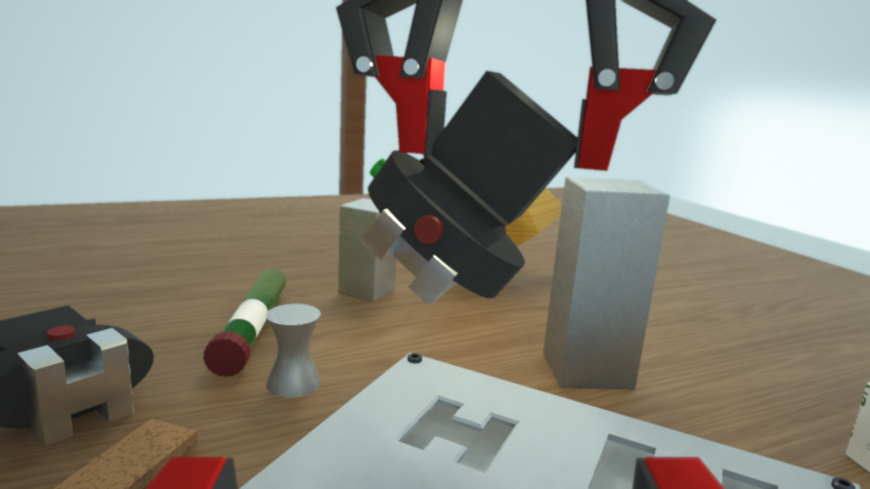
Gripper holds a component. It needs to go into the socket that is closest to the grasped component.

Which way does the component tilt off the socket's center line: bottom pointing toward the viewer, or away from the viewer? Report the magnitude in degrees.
11 degrees away

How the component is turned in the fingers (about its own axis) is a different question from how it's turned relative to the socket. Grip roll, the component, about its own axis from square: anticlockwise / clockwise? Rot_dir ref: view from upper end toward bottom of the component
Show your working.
Across its bottom, its midline runs from (382, 235) to (443, 291)
Square in the fingers, that would run from (380, 236) to (445, 289)
So it's rolled about 8° clockwise
Answer: clockwise

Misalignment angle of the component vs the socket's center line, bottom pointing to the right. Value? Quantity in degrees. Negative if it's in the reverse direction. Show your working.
Bottom at (412, 263)
50 mm back along its center line: (501, 151)
If it were straight, that would be at (421, 117)
The difference has a component of 82.3 px to the right
At about 3.13 px/mm, that's 82.3 / 3.13 = 26.3 mm
Its upper end leans asin(26.3 / 50) = 32° that way, so its bottom points to the left
Answer: -32

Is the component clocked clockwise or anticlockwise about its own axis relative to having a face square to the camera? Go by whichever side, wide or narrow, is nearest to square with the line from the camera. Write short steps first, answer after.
Across its bottom, its midline runs from (382, 235) to (443, 291)
Square to the camera, that would run from (379, 237) to (446, 289)
So it's rolled about 10° clockwise
Answer: clockwise

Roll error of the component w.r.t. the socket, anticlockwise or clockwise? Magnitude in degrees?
4 degrees anticlockwise

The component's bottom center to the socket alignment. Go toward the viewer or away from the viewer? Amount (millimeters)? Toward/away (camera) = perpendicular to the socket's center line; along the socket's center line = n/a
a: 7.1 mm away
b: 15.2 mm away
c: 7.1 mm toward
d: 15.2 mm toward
d

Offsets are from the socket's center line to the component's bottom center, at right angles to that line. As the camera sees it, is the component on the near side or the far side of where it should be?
the far side

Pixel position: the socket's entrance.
(459, 430)

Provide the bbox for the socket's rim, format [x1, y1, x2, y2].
[399, 399, 515, 466]

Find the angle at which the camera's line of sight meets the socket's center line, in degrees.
56

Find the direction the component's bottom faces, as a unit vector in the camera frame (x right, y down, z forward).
[-0.57, 0.72, 0.40]

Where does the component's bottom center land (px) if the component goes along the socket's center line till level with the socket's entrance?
(405, 402)

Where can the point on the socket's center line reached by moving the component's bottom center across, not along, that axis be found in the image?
(471, 282)
